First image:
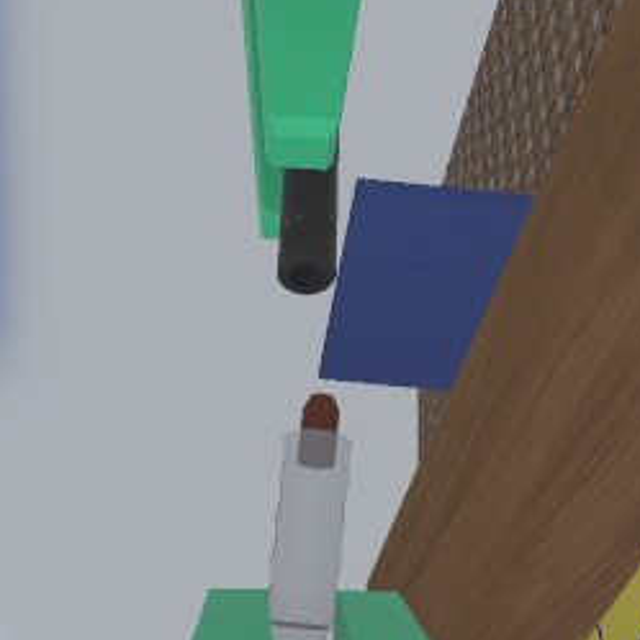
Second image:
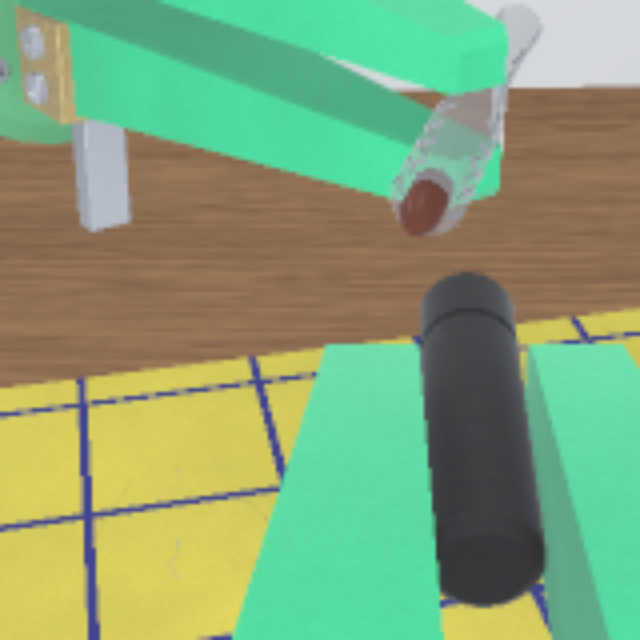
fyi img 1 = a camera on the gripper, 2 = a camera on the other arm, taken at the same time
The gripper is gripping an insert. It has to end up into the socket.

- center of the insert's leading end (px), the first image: (322, 397)
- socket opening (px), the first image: (306, 277)
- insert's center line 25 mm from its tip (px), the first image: (302, 597)
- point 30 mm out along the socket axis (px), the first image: (299, 466)
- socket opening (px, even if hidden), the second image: (466, 311)
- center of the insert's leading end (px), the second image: (415, 223)
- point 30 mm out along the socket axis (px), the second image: (456, 175)
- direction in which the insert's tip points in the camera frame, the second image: [-0.27, 0.49, -0.83]
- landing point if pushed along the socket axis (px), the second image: (415, 333)
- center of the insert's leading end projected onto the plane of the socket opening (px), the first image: (326, 255)
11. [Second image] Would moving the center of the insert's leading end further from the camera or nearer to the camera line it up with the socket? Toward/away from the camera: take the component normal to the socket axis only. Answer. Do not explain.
nearer
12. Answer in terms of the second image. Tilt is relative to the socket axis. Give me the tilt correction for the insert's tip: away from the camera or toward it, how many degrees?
Toward the camera, 2°
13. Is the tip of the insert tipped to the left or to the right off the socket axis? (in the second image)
left
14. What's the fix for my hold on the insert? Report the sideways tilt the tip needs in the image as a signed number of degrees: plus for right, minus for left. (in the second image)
14°
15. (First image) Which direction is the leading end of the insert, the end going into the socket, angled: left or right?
right
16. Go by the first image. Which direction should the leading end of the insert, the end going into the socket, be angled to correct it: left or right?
left
